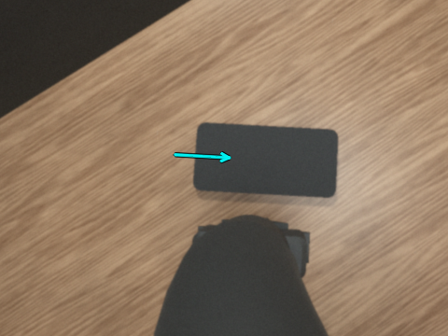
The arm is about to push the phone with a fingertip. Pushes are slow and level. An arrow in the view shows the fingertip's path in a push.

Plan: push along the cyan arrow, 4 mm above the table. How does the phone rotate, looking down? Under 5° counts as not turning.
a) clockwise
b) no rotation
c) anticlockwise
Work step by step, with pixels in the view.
The push goes from (175, 154) to (228, 157).
In the view, it goes mostly right.
The center of mass is at (266, 159).
The push's line passes through the center of mass.
Pushing right, through the center of mass, slides it with almost no turn.
Answer: b
